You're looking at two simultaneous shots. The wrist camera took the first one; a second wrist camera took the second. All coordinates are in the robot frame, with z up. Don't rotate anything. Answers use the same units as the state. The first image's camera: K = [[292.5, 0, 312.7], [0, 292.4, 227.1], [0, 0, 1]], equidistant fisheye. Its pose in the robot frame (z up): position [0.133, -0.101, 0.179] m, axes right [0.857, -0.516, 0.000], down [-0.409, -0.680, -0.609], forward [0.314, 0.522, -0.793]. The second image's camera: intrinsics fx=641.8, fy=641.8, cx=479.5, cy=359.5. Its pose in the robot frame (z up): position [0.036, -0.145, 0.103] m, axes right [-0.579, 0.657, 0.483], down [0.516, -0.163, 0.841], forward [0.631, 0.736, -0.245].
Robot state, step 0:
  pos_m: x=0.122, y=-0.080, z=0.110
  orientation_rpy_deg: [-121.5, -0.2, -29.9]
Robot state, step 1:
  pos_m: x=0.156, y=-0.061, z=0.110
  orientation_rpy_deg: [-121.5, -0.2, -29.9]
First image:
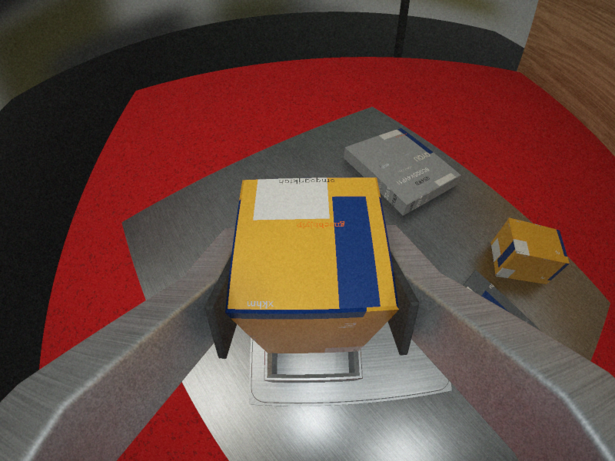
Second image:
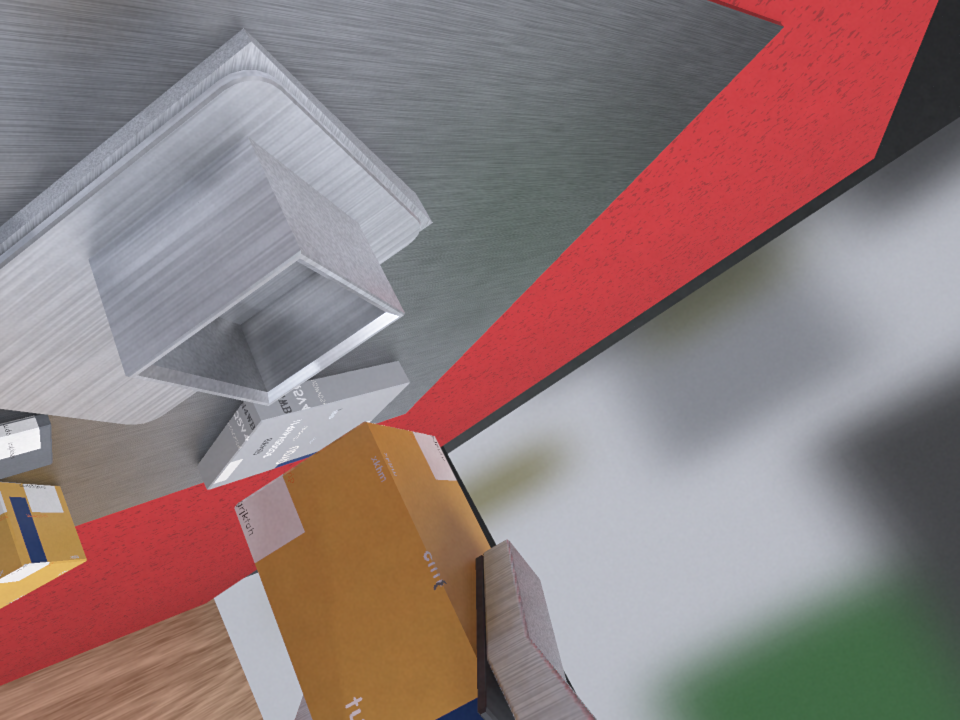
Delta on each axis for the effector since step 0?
x=0.034, y=0.019, z=0.000
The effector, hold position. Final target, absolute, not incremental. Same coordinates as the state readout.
x=0.156, y=-0.061, z=0.110
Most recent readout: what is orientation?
[-121.5, -0.2, -29.9]
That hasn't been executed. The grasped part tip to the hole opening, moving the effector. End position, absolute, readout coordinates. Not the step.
x=0.156, y=-0.061, z=0.078
